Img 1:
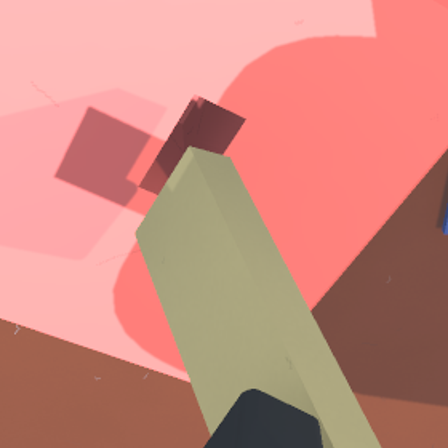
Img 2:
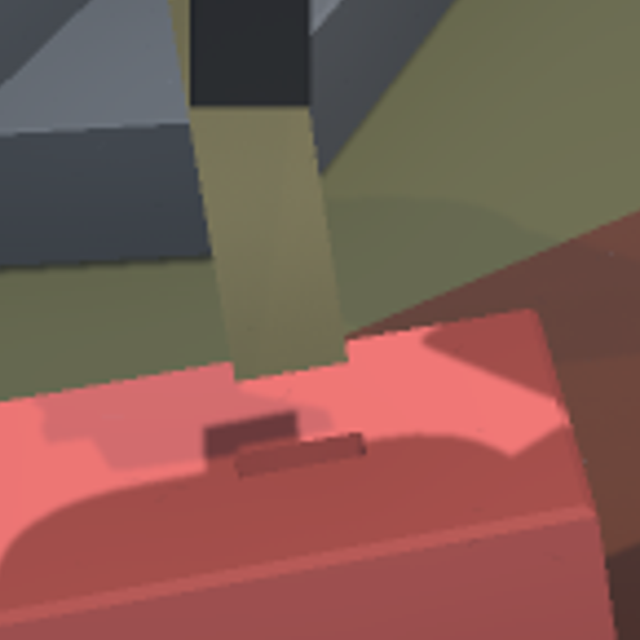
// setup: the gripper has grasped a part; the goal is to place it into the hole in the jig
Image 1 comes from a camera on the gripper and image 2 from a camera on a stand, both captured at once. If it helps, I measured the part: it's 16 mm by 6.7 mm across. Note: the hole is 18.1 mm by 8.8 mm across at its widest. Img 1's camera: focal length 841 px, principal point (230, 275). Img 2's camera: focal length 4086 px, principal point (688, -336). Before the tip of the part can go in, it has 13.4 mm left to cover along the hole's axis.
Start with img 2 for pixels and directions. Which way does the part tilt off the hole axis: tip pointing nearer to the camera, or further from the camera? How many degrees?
Further, 17 degrees
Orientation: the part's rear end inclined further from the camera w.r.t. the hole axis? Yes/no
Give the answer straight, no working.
No
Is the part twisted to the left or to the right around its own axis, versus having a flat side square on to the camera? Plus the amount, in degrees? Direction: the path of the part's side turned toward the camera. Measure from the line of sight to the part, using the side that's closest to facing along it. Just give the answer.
Left, 1 degree
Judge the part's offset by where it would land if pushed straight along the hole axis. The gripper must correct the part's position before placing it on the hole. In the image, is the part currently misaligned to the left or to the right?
To the right
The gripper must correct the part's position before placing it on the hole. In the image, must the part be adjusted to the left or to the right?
To the left
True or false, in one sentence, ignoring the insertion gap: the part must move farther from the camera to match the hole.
False, it must not move farther from the camera.
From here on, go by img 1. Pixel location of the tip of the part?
(180, 195)
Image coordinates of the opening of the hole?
(191, 153)
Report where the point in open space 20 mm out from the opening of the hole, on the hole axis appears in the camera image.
(197, 234)
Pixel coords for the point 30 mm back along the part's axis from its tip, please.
(256, 366)
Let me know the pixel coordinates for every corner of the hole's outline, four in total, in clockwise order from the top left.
(194, 93), (246, 119), (187, 207), (138, 186)
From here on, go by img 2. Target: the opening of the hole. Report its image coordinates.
(300, 454)
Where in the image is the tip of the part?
(290, 358)
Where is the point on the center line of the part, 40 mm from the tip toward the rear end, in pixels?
(251, 128)
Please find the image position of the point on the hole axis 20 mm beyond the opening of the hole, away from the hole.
(279, 322)
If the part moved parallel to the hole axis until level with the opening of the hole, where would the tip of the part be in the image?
(304, 446)
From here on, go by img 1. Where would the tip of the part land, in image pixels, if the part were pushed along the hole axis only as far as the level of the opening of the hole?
(178, 143)
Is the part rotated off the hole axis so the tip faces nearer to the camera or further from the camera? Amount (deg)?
Nearer, 9 degrees
